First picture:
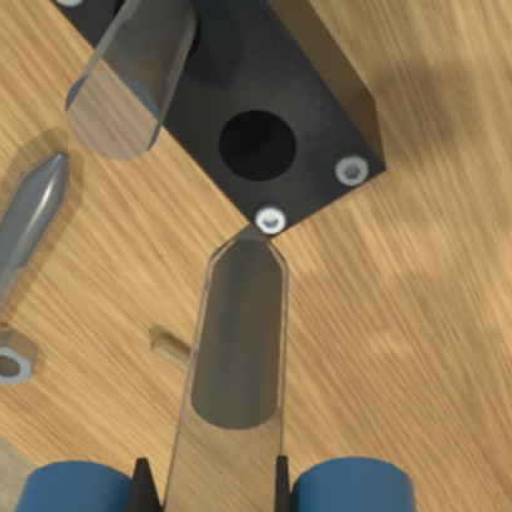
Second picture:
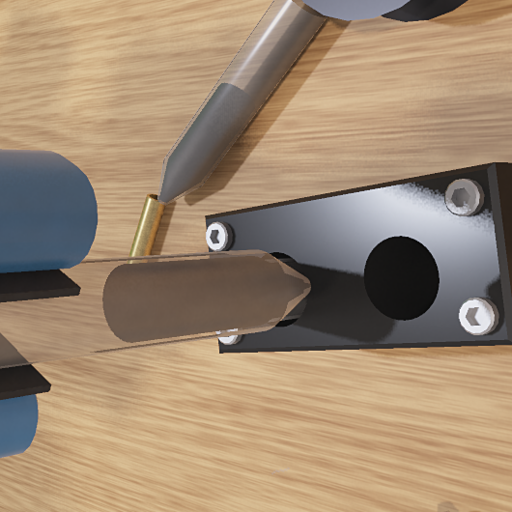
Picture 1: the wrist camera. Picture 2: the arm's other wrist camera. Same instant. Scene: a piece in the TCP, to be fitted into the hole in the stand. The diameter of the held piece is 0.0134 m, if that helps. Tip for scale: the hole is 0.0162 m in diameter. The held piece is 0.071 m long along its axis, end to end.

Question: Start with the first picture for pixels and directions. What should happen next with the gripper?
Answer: It's lined up and straight, so guide it straight in.
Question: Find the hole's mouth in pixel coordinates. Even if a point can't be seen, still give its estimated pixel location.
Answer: [257, 146]
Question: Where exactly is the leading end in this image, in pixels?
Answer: [252, 231]
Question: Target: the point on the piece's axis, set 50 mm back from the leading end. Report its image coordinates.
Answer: [226, 465]
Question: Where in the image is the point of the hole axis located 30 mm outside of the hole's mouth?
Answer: [248, 227]
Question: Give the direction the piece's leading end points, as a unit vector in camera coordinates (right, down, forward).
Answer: [0.01, -0.65, 0.76]
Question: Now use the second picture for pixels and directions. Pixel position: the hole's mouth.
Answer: [400, 278]
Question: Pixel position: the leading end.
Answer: [302, 285]
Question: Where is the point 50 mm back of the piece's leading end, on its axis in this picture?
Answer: [71, 308]
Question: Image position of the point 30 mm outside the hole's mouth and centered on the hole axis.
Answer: [301, 288]
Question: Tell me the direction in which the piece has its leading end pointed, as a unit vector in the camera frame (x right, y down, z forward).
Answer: [0.78, -0.04, 0.63]
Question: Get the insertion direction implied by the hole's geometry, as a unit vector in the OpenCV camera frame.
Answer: [0.77, -0.04, 0.63]
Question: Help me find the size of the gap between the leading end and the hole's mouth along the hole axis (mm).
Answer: 30.6 mm
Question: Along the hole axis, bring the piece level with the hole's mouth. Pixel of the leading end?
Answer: [403, 275]
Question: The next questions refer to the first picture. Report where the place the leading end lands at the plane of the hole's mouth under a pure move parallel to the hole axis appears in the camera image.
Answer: [261, 148]
